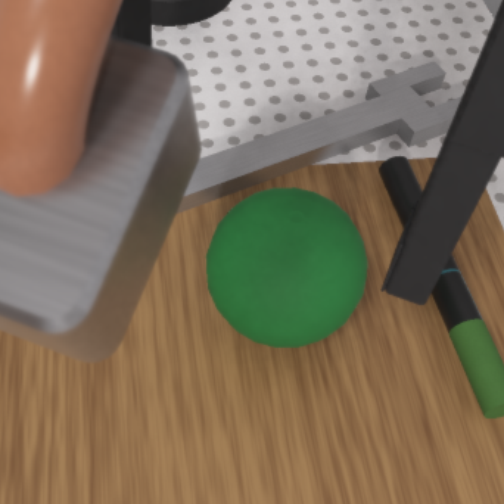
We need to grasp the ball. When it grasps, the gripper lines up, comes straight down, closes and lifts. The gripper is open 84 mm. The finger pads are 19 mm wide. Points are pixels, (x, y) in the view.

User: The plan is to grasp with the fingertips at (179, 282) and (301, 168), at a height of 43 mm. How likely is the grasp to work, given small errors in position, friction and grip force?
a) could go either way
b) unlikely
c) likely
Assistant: a
